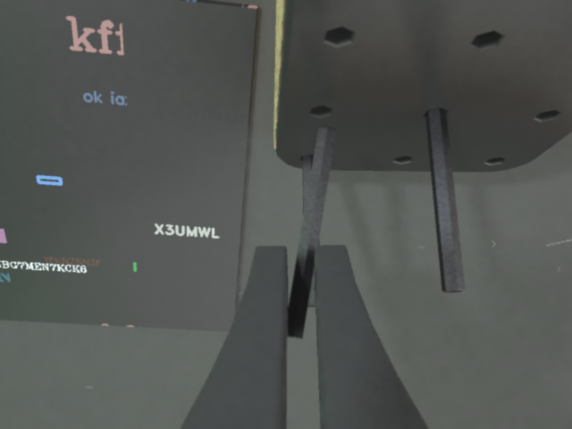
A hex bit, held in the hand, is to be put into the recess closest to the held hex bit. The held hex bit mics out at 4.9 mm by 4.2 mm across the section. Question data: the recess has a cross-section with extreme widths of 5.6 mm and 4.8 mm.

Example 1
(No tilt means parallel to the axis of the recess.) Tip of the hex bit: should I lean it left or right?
Left.
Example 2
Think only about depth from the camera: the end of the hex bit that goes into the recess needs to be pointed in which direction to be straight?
Away from the camera
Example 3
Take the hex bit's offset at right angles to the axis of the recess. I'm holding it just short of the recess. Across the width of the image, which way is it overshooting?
To the right.
